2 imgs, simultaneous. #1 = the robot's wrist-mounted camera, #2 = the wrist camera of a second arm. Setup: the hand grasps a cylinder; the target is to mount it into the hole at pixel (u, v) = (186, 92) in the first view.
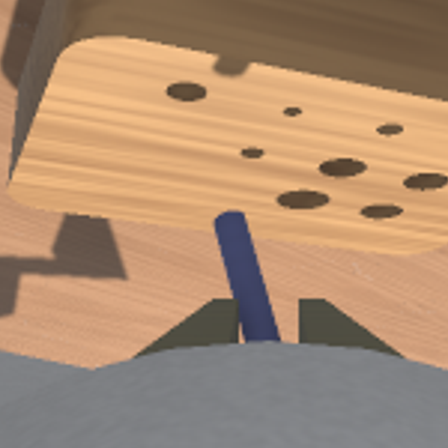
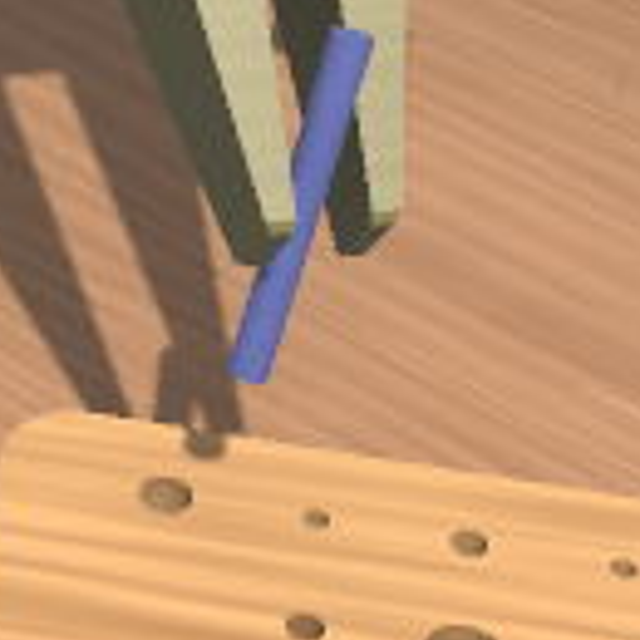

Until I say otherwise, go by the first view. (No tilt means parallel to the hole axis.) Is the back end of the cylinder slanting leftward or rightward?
It slants rightward.
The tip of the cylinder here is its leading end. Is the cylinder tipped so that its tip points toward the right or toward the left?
Its tip points toward the left.
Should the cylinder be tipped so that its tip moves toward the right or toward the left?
Its tip should move toward the right.
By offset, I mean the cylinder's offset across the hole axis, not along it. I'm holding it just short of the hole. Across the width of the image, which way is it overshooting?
To the right.
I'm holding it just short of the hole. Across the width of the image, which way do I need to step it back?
To the left.
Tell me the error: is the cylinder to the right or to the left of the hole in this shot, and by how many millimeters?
To the right, 7.2 millimeters
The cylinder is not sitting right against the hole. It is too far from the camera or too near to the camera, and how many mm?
Too far from the camera, by 1.8 mm.
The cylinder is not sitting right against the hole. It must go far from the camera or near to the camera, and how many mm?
Near to the camera, by 1.8 mm.
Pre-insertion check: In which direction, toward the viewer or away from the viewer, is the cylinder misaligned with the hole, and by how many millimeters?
Away from the viewer, 1.8 mm
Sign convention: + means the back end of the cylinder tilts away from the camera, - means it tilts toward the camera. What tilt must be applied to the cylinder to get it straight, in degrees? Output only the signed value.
+16
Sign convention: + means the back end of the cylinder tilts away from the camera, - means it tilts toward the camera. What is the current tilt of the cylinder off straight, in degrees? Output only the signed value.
-16
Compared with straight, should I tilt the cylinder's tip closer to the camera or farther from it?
Closer to the camera.
